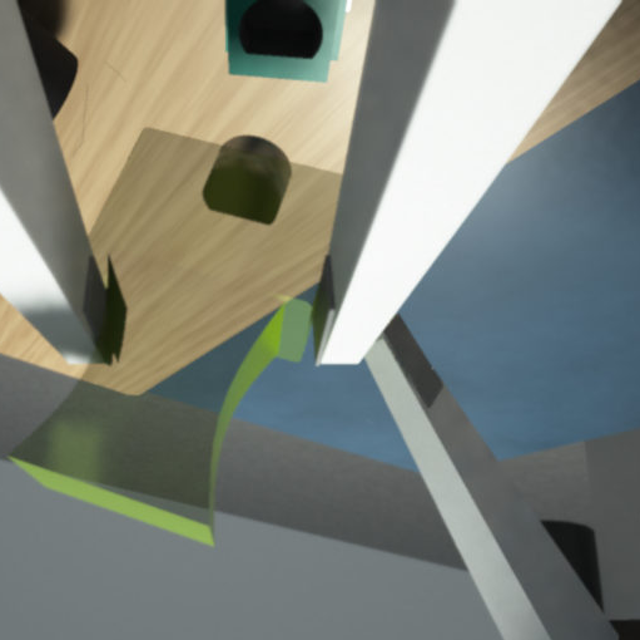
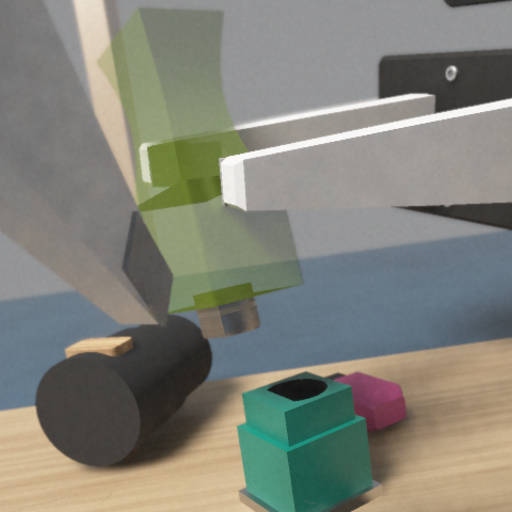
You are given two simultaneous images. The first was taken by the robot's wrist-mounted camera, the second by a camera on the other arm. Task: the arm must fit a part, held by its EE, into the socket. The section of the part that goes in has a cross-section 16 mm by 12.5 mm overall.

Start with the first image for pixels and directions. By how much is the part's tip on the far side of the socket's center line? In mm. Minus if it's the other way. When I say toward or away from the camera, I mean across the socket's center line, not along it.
+16
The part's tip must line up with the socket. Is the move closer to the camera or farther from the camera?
closer
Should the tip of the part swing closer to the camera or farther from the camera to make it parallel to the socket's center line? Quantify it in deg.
farther, 1°
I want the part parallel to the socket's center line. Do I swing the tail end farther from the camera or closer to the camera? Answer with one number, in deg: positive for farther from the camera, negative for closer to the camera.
-1
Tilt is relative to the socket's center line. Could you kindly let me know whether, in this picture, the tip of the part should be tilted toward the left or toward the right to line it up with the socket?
The tip should be tilted toward the left.
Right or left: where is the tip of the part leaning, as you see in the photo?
right
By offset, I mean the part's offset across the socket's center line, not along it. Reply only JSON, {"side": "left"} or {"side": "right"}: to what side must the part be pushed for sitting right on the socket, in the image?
{"side": "right"}
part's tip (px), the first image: (256, 162)
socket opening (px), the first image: (280, 35)
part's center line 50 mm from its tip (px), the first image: (171, 370)
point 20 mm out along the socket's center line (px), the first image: (269, 107)
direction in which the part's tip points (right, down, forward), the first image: [0.32, -0.85, 0.41]
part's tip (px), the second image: (230, 333)
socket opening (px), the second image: (295, 389)
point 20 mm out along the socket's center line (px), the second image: (286, 318)
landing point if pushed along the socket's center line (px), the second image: (241, 406)
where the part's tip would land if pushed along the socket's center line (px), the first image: (266, 95)
